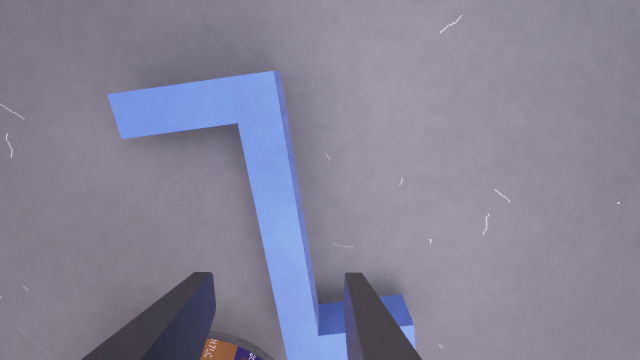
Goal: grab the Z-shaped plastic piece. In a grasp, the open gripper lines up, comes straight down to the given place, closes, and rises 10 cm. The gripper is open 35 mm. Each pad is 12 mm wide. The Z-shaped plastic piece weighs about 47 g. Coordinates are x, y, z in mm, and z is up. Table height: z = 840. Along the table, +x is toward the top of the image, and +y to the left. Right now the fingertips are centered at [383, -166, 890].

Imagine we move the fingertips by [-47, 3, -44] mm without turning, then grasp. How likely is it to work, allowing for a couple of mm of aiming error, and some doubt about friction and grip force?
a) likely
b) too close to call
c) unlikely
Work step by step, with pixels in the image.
Open fingertips: [247, 317] and [326, 317]
Their height above the table: 6 mm
Way in: a finger hits the Z-shaped plastic piece at [335, 332].
Answer: c

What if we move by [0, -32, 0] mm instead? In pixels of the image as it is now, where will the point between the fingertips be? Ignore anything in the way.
[396, 288]

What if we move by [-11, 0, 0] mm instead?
[280, 323]

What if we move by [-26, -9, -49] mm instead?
[315, 270]
